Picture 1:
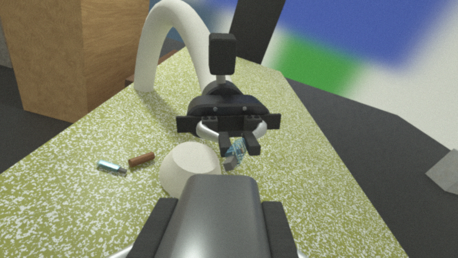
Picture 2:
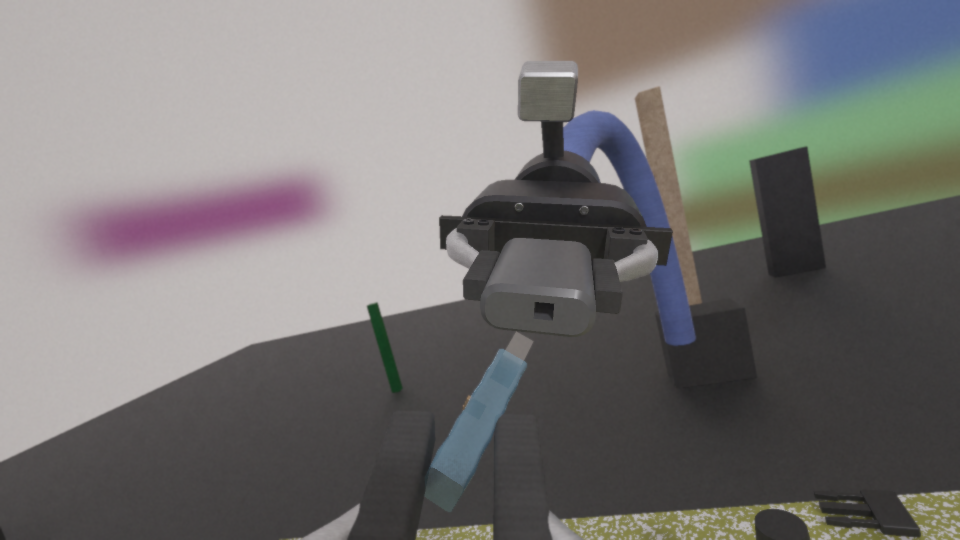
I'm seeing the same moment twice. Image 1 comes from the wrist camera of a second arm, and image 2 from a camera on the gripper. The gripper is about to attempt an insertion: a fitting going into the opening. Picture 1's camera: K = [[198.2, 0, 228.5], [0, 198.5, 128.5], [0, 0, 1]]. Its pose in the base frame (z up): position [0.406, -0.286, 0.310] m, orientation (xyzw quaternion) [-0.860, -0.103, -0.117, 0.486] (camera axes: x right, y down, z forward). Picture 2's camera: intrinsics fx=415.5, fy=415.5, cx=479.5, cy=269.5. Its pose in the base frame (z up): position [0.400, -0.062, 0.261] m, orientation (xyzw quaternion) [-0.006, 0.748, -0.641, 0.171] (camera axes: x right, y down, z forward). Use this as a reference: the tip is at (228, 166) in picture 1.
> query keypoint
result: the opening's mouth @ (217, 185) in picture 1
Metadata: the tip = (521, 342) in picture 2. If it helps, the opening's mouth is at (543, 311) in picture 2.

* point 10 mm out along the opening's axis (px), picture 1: (218, 175)
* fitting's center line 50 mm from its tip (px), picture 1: (241, 145)
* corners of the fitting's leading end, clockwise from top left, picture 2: (516, 331), (533, 340), (526, 353), (509, 344)
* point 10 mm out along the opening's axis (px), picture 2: (541, 325)
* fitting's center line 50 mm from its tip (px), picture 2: (446, 480)
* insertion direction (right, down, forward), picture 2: [0.20, -0.38, 0.90]
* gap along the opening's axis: 21.6 mm
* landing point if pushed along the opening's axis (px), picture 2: (528, 309)
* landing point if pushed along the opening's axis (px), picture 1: (226, 185)
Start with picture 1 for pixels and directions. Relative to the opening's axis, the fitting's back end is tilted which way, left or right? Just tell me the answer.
right
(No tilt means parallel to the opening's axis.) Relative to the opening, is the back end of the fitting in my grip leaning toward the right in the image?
Yes
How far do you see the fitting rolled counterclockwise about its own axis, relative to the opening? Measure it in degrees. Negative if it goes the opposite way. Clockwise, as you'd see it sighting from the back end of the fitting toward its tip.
-21.3
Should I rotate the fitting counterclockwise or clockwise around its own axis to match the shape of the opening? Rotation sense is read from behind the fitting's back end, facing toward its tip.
counterclockwise
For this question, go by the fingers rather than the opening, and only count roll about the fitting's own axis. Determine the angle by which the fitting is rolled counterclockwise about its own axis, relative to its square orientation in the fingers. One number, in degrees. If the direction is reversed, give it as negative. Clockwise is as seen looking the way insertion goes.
-19.5
